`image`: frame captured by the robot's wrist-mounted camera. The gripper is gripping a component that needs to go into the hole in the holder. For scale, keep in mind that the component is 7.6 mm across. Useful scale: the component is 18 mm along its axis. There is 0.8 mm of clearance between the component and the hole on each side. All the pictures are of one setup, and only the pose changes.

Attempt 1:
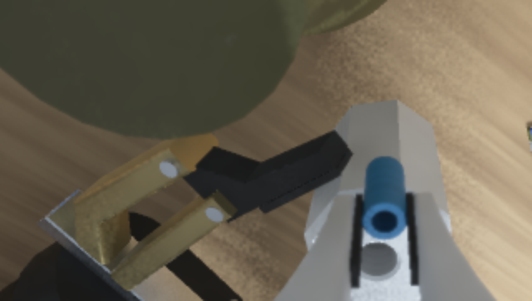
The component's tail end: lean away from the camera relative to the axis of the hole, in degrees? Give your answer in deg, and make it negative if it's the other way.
0
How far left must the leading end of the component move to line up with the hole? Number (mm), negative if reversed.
1
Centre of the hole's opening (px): (376, 261)

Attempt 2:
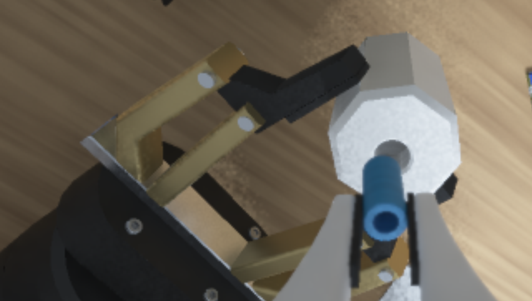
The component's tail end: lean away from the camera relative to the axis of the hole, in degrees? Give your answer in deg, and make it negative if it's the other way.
0
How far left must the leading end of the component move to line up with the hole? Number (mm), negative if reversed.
-2
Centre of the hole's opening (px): (392, 158)

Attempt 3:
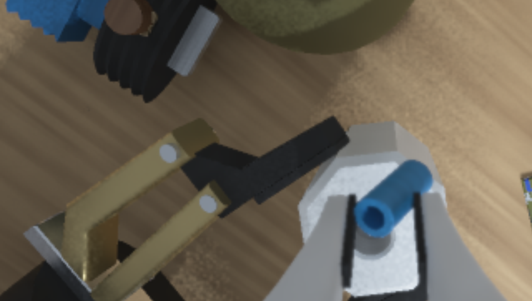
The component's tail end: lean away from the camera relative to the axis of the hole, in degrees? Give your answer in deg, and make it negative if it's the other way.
11
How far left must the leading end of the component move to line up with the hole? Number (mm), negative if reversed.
9
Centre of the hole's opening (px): (370, 236)

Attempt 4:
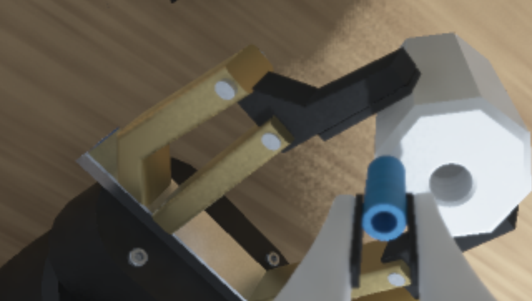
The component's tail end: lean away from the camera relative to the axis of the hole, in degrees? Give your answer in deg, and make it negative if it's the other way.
0
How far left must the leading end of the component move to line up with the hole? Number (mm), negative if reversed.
-13
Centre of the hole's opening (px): (451, 184)
